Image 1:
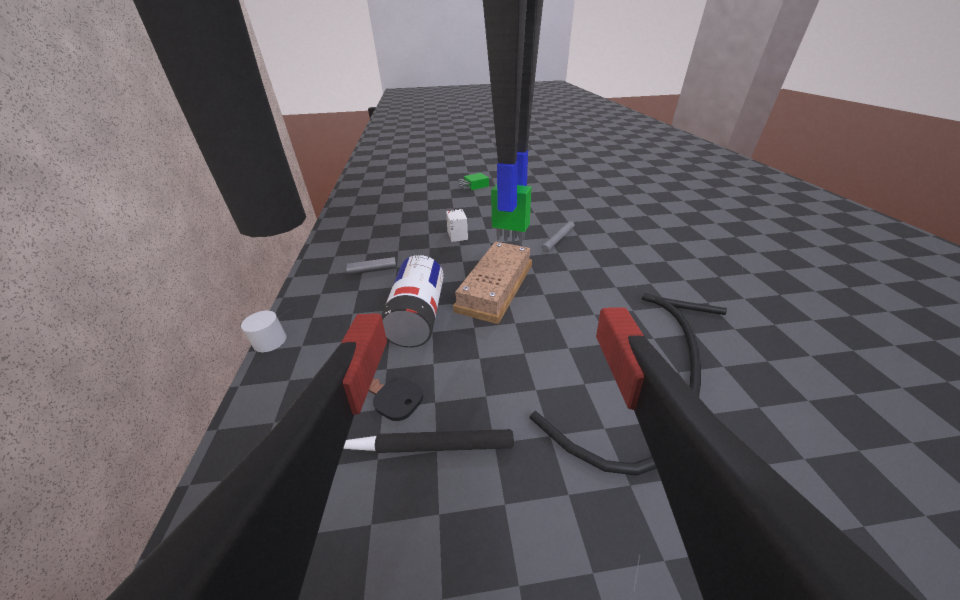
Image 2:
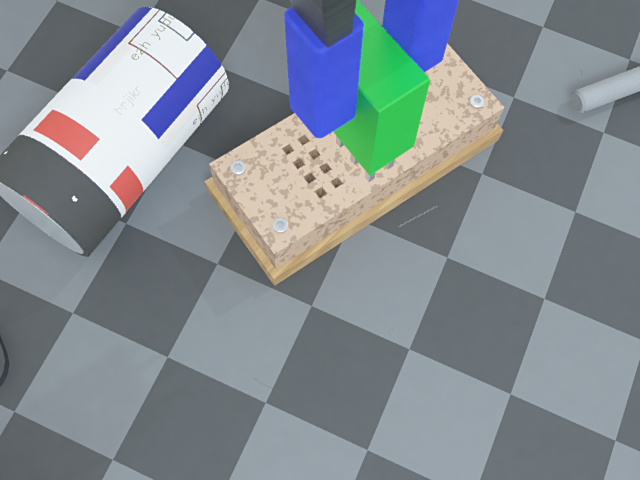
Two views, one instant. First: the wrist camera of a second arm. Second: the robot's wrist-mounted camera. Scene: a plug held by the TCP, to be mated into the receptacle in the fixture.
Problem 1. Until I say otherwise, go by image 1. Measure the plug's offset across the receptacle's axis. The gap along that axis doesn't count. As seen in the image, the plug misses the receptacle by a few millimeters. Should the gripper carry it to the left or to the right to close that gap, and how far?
To the left, 15.1 mm
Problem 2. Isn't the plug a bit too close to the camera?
Yes
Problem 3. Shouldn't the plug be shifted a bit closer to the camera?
No
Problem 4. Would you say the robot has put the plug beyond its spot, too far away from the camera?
No
